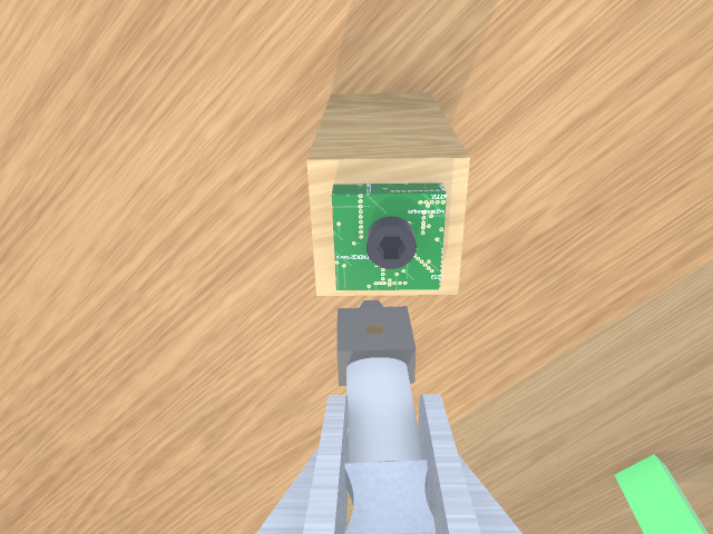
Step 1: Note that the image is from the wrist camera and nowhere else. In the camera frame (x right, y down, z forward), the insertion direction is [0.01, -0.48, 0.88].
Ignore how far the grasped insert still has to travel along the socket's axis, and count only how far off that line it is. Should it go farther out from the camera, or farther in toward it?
Farther in toward the camera, 6.5 mm.
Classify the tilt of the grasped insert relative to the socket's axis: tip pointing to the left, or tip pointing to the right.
Left
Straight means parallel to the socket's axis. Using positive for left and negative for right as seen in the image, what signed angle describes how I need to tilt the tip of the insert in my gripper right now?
-3°
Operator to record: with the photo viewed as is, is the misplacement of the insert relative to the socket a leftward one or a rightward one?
Leftward
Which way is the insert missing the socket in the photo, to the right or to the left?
It's missing it to the left.
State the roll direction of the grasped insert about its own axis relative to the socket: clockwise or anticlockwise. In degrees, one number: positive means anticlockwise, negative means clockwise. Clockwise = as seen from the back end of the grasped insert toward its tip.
0
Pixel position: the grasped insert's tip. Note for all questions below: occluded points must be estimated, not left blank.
(371,310)
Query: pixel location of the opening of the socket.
(391,248)
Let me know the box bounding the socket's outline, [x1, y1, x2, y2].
[377, 236, 405, 259]
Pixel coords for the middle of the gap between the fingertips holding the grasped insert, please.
(383,414)
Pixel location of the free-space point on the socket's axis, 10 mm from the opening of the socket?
(392,263)
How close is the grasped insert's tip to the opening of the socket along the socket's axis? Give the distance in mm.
25.6 mm
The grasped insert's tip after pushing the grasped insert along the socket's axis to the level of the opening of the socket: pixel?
(370,266)
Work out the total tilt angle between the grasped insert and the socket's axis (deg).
3 deg
